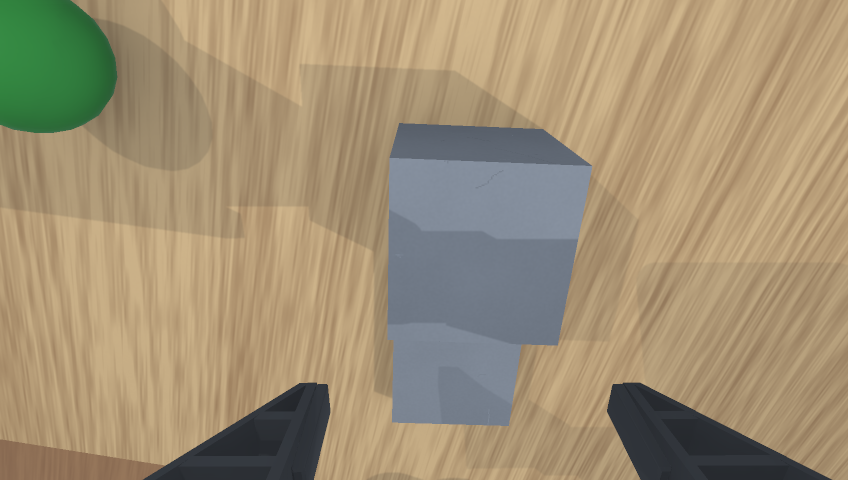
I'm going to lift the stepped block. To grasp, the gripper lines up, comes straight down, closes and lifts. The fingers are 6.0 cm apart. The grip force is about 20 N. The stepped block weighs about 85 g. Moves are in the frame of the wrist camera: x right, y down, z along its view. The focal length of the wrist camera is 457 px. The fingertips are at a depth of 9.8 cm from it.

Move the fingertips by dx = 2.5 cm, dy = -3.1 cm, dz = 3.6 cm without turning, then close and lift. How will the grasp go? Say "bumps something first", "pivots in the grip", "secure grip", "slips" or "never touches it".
bumps something first
